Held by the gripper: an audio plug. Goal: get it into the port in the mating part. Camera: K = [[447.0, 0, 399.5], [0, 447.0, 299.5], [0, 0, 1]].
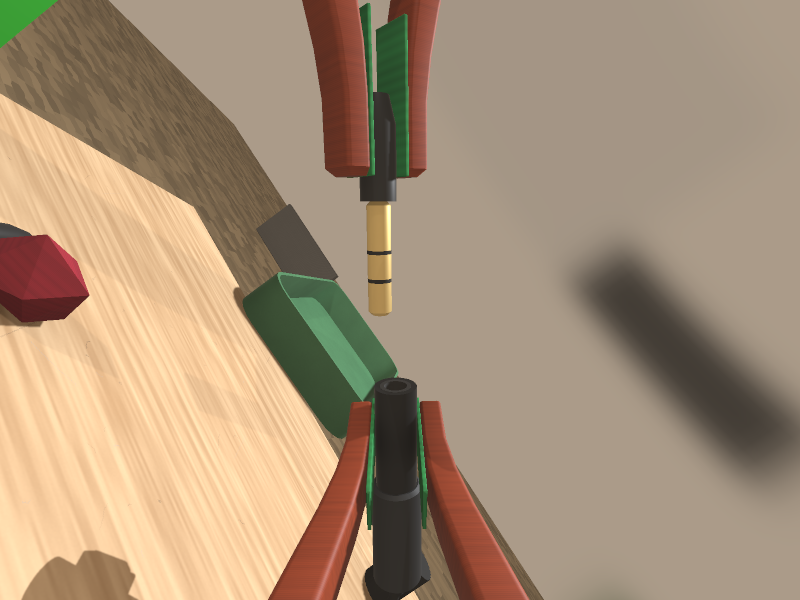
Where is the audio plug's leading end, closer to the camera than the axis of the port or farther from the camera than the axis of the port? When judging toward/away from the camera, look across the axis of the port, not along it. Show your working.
Leading end at (380, 314), port at (395, 385)
Gap along the axis ≈ 21.6 mm
Pushed straight in, it lands at (381, 387)
Its miss has a component of 1.7 px closer to the camera
Scale that way ≈ 1.44 px/mm
Offset = 1.7 / 1.44 = 1.2 mm
Final answer: closer

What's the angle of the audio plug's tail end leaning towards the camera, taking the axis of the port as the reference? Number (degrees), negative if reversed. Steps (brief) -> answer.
If it were straight, the audio plug would be seen about 75° from end-on
It's seen about 75° from end-on
Its tail end leans 75 - 75 = 0°
Final answer: 0

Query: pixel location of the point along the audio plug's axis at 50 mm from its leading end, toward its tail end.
(376, 118)

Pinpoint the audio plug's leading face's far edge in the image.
(380, 312)

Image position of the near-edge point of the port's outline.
(395, 390)

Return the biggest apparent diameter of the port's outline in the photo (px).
23 px

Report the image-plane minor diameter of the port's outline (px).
9 px

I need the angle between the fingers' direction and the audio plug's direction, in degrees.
1°

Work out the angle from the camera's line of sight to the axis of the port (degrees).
66°

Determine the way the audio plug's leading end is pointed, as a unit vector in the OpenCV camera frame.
[0.01, 0.98, 0.22]
